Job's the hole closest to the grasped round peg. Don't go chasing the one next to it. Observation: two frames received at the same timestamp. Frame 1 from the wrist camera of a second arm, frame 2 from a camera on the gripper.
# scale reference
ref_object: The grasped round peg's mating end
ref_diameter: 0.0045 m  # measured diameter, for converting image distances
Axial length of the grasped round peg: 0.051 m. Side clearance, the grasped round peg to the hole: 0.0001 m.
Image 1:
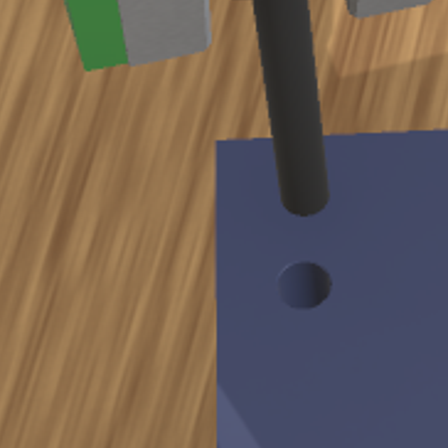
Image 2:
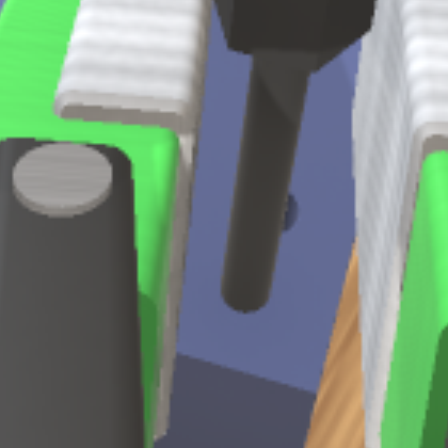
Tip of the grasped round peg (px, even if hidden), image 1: (305,198)
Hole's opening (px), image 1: (303,284)
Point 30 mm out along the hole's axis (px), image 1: (279,102)
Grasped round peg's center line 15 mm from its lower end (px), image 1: (294,110)
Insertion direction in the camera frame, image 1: [0.01, 0.49, 0.87]
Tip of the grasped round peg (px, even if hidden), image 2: (244,292)
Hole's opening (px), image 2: (273,209)
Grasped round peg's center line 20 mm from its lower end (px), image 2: (266,160)
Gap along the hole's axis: 0.0002 m
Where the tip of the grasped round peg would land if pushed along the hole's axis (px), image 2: (244,293)
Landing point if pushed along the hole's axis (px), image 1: (305,199)
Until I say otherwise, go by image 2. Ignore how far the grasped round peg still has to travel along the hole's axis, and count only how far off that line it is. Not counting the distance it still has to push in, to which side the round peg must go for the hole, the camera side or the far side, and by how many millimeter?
To the far side, 8.8 mm.
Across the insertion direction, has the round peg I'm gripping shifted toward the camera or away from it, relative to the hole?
It has shifted toward the camera.
